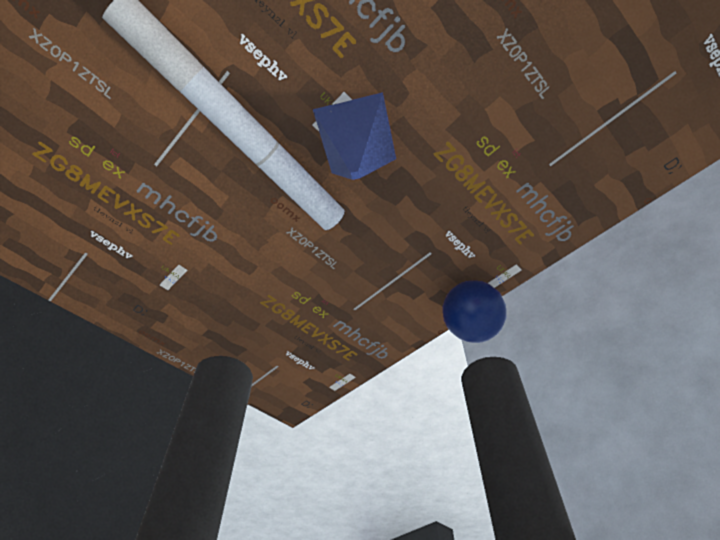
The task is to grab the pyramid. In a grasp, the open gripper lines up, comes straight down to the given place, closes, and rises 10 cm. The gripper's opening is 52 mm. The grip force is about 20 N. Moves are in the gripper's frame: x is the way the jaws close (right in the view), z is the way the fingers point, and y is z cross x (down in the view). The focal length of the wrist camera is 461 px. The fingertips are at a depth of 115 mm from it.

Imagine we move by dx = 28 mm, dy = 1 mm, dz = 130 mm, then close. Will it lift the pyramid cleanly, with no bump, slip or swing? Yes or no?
No
